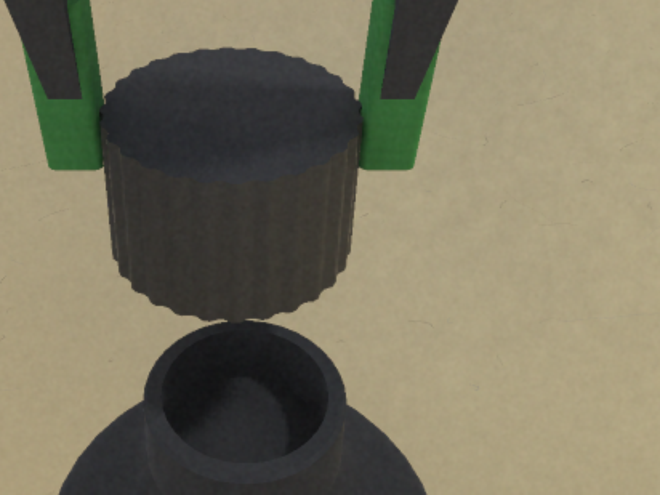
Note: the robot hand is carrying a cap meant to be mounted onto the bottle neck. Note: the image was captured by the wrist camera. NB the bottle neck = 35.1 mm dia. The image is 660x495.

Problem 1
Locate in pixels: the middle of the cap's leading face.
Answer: (231, 236)
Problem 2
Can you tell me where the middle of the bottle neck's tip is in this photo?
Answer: (244, 391)
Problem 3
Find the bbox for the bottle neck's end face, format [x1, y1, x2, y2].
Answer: [147, 320, 342, 476]
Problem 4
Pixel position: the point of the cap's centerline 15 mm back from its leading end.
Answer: (231, 164)
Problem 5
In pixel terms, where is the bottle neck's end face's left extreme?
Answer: (147, 390)
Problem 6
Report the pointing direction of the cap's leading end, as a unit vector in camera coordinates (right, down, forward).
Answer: [0.00, 0.85, 0.53]
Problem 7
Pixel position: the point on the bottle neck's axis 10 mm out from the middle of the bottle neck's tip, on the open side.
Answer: (245, 350)
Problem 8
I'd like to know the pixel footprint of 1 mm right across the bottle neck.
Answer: 5.8
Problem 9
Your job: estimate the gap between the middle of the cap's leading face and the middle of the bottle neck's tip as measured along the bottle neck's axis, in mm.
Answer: 24.0
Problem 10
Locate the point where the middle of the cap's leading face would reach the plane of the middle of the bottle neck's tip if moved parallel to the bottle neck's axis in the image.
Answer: (231, 337)
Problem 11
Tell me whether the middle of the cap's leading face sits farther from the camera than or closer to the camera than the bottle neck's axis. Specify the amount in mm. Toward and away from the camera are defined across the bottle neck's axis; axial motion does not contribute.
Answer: 12.6 mm farther
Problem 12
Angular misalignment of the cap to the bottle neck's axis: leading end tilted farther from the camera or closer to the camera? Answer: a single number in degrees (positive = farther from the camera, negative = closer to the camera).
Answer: 0
